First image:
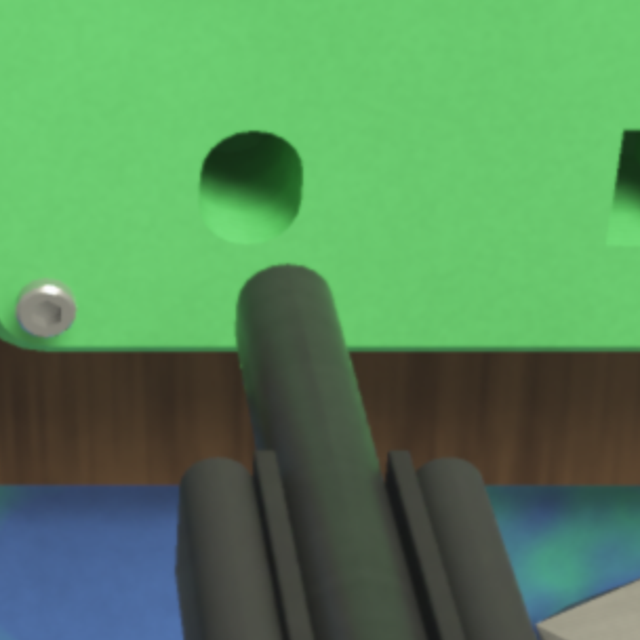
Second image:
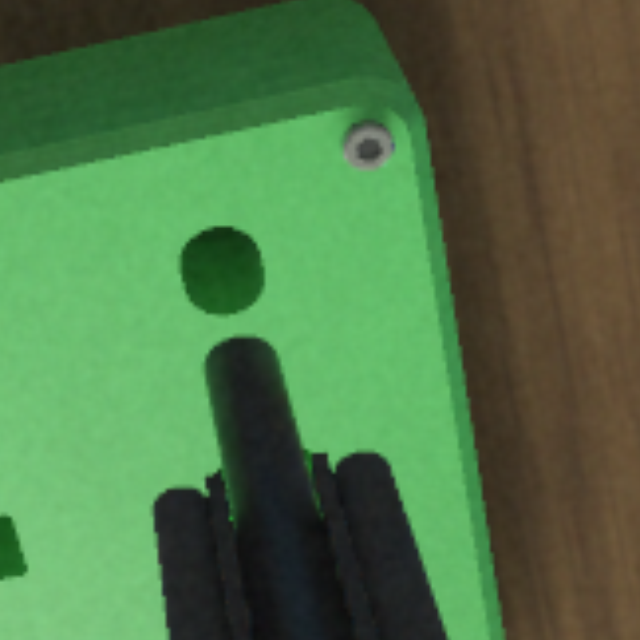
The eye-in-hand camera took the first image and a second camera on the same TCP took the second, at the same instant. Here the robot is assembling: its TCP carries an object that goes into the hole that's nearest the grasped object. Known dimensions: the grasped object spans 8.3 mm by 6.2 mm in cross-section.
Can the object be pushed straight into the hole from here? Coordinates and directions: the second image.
Yes. It's lined up and straight, so push it straight in.
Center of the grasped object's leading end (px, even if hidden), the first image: (282, 314)
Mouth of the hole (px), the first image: (250, 188)
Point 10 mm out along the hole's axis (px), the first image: (268, 267)
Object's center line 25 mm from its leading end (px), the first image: (345, 587)
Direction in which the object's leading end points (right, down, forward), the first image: [0.00, -0.41, 0.91]
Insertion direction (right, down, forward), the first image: [0.00, -0.41, 0.91]
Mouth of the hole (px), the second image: (222, 271)
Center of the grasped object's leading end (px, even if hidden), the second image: (243, 374)
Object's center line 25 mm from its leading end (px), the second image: (295, 599)
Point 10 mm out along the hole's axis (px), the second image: (237, 336)
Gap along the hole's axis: 15.3 mm
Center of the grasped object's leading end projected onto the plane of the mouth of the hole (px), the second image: (220, 271)
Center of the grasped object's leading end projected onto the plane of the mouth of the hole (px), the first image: (253, 188)
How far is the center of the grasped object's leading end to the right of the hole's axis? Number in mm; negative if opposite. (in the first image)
0.2
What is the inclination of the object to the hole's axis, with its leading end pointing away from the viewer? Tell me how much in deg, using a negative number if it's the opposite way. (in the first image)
0
